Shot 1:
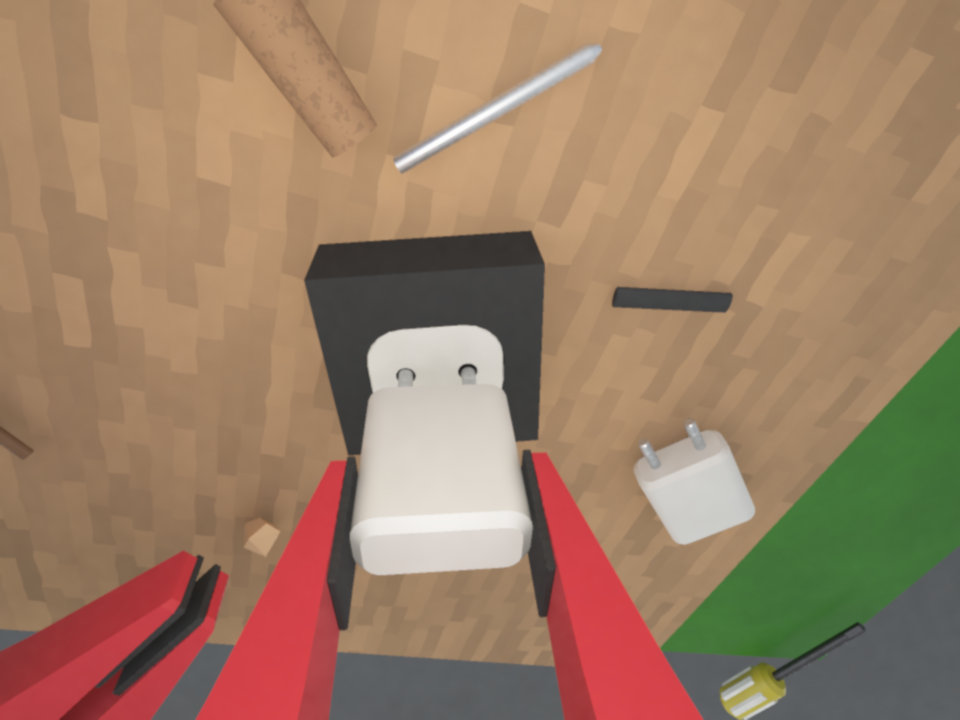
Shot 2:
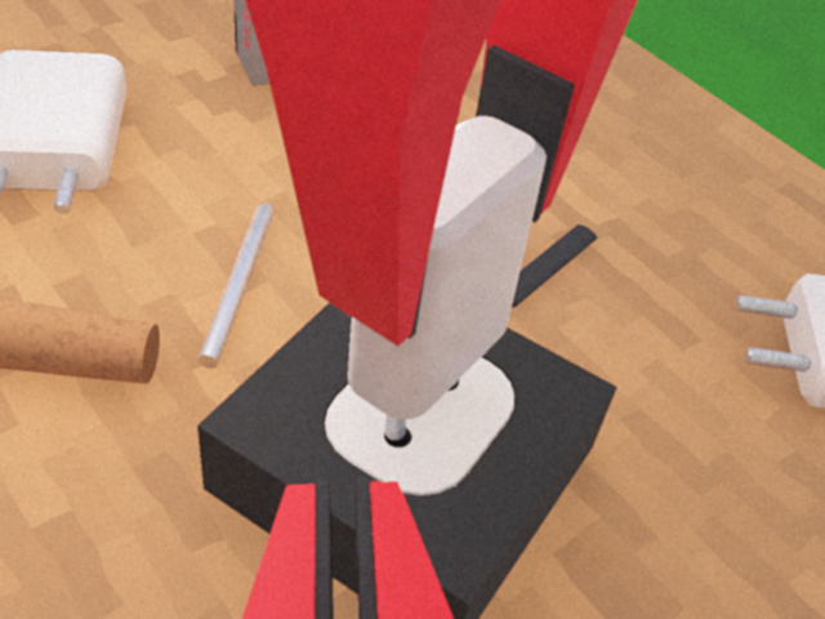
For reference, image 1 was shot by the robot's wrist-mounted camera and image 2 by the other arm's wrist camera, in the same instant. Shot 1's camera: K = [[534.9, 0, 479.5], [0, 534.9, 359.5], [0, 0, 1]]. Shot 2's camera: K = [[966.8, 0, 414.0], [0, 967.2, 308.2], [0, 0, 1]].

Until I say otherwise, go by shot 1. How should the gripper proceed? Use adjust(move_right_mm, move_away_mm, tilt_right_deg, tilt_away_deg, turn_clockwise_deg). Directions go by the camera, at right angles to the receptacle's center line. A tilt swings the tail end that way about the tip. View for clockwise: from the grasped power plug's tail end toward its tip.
adjust(0.0, 0.4, 0, 1, -3)
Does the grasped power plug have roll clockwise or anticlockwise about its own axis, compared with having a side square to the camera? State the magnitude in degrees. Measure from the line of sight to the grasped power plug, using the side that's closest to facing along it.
0°
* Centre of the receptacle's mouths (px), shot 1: (436, 373)
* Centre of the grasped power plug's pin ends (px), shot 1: (437, 373)
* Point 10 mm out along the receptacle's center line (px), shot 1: (437, 394)
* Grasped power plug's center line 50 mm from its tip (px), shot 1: (441, 499)
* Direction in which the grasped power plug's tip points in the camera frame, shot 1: [-0.09, -0.56, 0.82]
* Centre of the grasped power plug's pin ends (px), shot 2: (421, 405)
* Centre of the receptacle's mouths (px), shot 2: (422, 407)
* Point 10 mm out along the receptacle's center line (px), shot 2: (427, 378)
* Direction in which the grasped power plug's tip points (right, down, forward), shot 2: [-0.09, 0.70, 0.71]
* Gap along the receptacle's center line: 0.2 mm
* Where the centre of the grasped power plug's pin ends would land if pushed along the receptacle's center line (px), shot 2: (421, 406)
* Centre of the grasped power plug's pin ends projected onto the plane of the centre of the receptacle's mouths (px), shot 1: (437, 372)
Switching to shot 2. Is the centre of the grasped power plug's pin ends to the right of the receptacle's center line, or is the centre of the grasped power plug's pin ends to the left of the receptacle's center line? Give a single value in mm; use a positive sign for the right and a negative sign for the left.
-0.3
